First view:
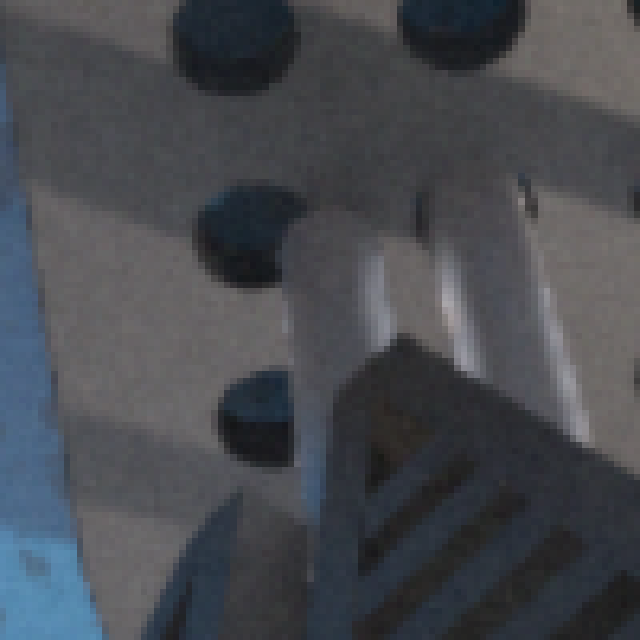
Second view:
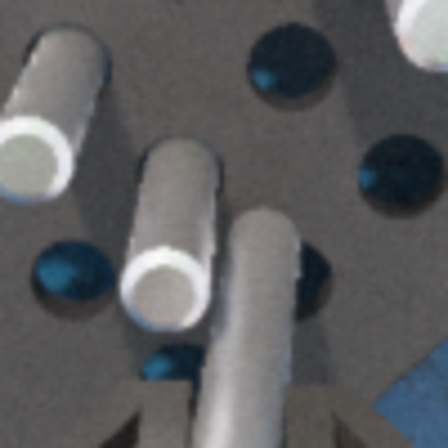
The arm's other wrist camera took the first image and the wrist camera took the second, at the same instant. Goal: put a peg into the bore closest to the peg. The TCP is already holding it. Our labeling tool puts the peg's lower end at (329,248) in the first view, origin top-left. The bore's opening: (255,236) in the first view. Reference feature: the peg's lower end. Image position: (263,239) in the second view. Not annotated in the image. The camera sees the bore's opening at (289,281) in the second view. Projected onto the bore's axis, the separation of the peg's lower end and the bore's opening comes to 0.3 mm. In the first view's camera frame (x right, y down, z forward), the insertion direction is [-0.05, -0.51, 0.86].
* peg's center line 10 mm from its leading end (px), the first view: (340,331)
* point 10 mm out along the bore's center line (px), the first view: (265,333)
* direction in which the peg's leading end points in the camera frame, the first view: [-0.03, -0.44, 0.90]
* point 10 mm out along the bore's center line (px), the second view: (292,325)
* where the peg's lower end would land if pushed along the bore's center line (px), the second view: (263,238)
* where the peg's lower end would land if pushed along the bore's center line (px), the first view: (329,245)
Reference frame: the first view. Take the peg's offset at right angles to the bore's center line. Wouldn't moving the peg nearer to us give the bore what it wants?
Yes
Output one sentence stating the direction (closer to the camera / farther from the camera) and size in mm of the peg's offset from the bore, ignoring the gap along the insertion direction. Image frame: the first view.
The peg is 1.2 mm farther from the camera.
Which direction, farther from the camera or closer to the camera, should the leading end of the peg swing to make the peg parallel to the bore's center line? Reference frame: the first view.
closer
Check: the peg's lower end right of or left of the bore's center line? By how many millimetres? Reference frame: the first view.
3.9 mm right
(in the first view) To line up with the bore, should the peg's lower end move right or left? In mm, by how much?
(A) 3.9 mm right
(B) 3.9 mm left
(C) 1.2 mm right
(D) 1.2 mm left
B
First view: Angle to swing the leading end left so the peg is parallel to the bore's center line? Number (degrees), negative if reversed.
0.6
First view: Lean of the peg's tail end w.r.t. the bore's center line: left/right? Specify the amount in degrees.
0.6° left
